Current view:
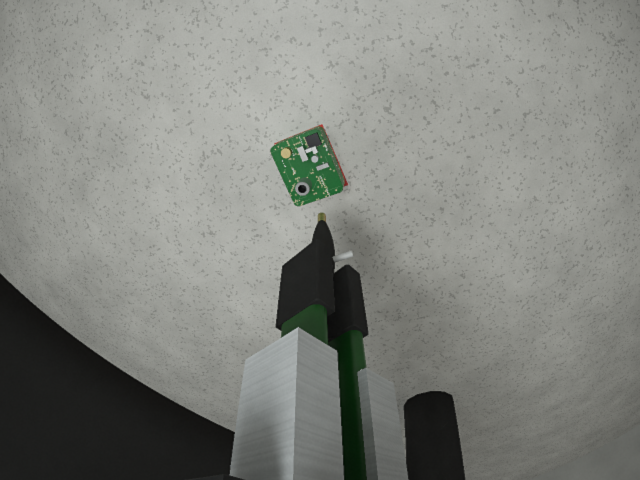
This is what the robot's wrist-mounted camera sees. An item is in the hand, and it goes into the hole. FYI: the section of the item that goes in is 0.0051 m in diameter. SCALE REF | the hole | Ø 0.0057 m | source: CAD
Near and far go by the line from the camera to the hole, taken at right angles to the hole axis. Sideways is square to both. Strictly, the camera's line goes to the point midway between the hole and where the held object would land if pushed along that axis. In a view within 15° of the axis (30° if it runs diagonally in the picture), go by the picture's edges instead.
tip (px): (321, 215)
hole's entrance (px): (302, 189)
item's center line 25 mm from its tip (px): (322, 239)
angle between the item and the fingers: 0 degrees
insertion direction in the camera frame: [0.14, -0.46, 0.88]
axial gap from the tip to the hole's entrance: 12 mm
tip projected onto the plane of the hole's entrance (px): (324, 208)
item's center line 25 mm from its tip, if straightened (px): (315, 233)
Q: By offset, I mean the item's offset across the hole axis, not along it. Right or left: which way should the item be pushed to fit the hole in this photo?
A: It should be pushed to the left.
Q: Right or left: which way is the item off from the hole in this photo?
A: It's off to the right.
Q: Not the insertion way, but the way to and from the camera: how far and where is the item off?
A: 6 mm too far from the camera
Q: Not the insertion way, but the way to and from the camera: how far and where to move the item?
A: 6 mm closer to the camera
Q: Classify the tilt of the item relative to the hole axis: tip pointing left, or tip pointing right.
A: left
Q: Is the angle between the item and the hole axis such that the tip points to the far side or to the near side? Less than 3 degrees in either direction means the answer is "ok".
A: near side
